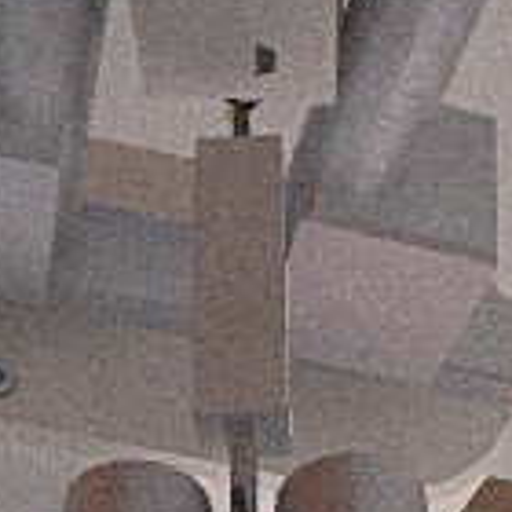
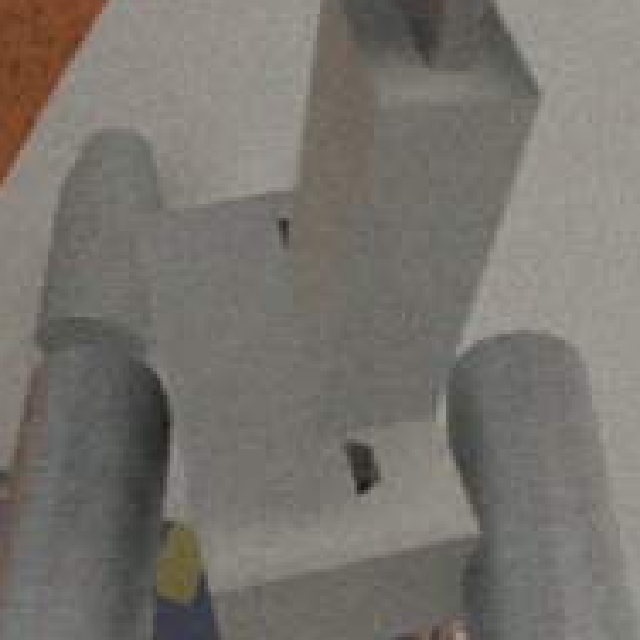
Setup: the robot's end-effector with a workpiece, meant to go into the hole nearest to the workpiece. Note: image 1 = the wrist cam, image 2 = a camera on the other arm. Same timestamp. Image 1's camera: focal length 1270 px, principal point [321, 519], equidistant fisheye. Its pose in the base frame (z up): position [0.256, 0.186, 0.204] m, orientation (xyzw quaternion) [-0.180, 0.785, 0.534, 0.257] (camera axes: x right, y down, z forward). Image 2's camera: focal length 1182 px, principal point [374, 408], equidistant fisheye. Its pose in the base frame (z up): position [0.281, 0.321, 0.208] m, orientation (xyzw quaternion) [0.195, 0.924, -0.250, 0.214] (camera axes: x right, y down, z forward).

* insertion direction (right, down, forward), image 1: [0.08, -0.93, 0.36]
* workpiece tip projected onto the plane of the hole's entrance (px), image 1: [250, 60]
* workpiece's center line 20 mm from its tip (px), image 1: [242, 310]
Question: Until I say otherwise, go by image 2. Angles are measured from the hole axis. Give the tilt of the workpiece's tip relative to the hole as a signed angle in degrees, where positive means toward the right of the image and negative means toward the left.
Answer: -7°
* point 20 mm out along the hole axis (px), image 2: [367, 280]
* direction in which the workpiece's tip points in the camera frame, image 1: [-0.03, -0.95, 0.32]
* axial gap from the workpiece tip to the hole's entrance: 8 mm
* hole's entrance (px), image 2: [363, 464]
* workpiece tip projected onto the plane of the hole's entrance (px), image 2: [344, 469]
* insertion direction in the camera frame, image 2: [-0.02, 0.57, 0.82]
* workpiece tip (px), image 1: [241, 121]
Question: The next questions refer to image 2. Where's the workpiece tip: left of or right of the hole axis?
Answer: left
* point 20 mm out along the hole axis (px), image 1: [241, 230]
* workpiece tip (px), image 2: [344, 408]
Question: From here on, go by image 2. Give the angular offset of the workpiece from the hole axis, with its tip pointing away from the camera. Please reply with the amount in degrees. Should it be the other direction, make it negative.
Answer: 1
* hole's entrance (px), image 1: [265, 61]
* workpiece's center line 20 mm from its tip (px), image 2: [391, 198]
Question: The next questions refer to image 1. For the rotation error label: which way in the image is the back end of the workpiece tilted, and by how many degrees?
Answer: Right, 7°
